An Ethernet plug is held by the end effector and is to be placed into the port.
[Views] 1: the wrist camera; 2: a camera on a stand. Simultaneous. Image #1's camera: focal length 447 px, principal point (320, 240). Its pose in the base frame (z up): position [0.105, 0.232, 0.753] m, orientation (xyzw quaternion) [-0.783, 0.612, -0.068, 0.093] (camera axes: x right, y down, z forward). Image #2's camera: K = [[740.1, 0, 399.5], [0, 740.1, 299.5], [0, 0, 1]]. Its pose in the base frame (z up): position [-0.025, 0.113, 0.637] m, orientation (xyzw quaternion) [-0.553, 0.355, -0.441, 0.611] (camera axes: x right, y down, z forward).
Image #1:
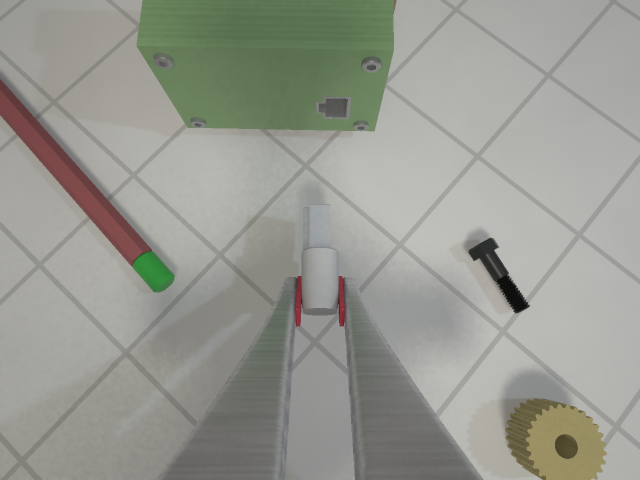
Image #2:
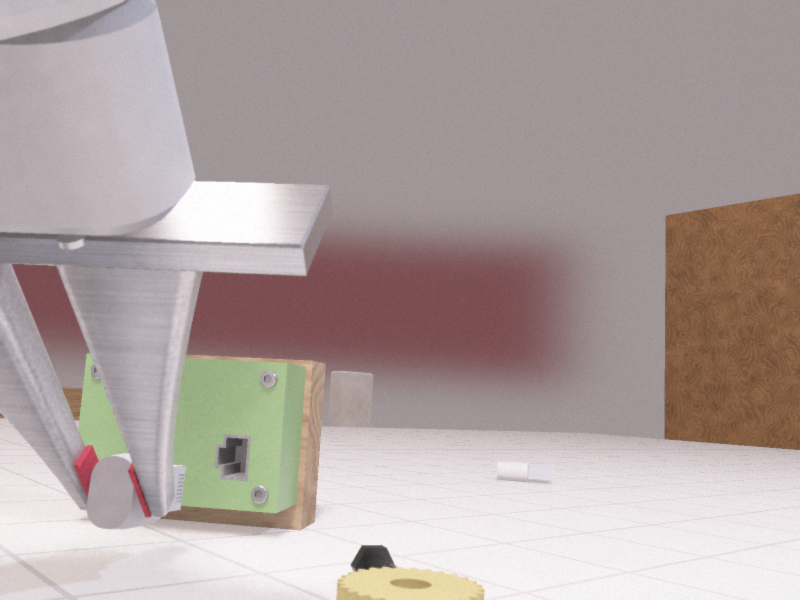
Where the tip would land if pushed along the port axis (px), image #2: (219, 475)

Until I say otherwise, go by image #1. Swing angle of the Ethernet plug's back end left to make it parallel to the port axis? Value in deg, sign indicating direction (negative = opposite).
1
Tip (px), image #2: (171, 486)
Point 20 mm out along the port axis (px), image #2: (210, 462)

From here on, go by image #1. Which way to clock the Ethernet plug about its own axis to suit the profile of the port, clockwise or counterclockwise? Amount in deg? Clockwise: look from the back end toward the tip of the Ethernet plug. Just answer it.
0 degrees
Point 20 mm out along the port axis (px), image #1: (335, 163)

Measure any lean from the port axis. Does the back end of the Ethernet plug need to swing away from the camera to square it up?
Yes

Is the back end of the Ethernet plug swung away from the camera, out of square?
No
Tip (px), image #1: (320, 210)
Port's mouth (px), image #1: (336, 108)
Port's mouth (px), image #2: (235, 457)

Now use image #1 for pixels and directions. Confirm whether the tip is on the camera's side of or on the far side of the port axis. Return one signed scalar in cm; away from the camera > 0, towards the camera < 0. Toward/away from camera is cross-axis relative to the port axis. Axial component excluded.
0.60

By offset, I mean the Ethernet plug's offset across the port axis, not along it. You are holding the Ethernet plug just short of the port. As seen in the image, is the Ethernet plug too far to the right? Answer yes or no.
No

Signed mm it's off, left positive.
4.7 mm
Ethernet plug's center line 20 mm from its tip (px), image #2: (138, 489)
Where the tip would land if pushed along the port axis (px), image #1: (322, 116)

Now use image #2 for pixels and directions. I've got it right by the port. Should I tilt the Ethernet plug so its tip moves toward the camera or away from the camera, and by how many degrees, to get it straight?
Tip toward the camera, 2°

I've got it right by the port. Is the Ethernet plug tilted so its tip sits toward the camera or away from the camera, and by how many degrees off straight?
Tip away from the camera, 2°
